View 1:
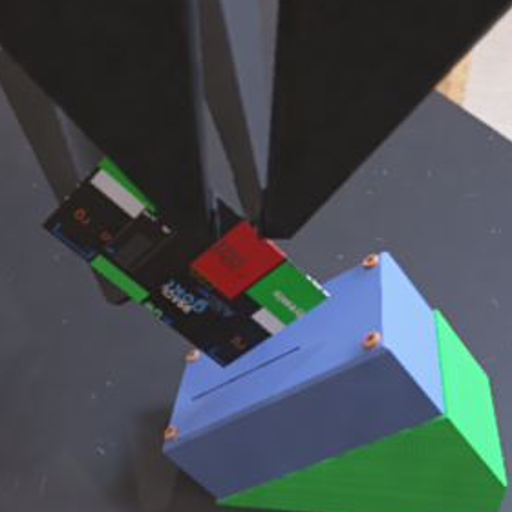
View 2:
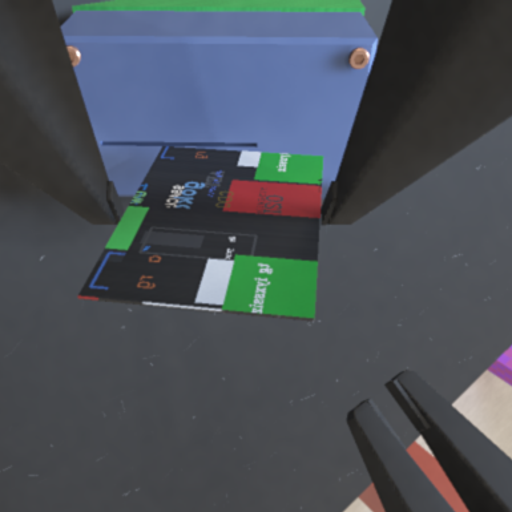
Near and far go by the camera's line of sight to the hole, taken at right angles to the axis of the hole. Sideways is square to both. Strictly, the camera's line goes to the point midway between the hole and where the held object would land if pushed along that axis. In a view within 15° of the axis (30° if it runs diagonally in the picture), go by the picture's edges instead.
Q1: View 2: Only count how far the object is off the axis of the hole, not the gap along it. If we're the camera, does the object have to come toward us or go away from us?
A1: away from us
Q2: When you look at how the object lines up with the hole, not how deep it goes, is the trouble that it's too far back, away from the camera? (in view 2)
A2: No
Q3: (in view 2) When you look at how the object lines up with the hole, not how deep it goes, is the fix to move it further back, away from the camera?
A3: Yes
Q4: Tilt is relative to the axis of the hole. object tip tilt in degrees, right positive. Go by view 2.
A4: 7
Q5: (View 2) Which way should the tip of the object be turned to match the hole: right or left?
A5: Left
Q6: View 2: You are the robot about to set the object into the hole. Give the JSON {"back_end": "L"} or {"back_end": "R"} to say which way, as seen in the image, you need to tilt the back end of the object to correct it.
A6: {"back_end": "R"}
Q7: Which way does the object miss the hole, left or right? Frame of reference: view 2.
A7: right
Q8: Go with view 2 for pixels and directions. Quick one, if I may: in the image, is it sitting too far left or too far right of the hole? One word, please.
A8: right
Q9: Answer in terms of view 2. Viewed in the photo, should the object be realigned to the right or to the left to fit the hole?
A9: Left
